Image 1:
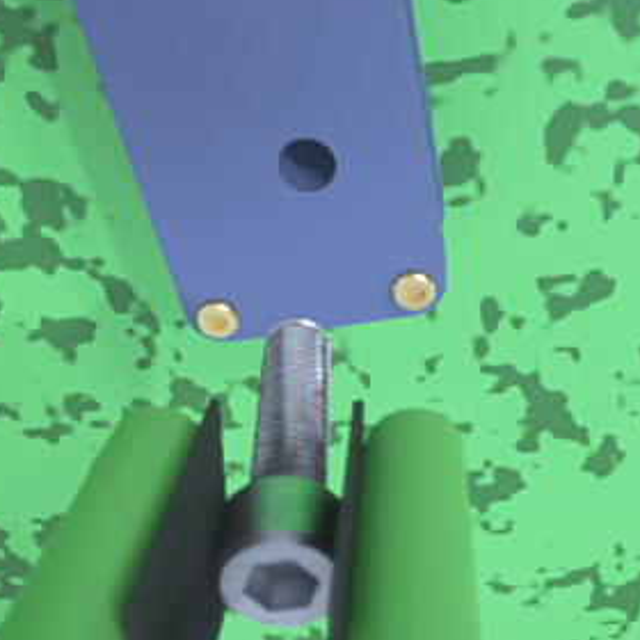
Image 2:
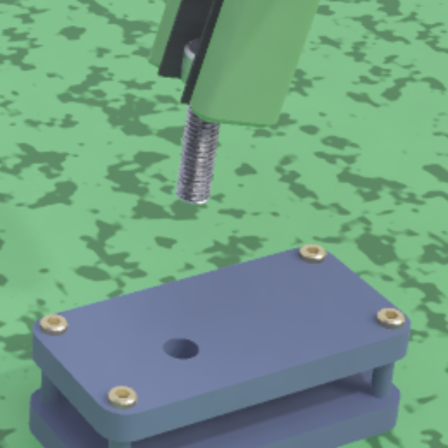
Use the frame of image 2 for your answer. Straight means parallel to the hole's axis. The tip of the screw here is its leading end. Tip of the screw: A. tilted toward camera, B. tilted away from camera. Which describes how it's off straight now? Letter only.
B

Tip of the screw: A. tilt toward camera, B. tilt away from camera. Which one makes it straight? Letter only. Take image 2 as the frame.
A

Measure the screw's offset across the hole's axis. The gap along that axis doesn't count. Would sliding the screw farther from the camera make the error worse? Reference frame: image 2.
No

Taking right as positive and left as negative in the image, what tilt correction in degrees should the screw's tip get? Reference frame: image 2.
3°

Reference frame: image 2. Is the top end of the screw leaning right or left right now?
Right
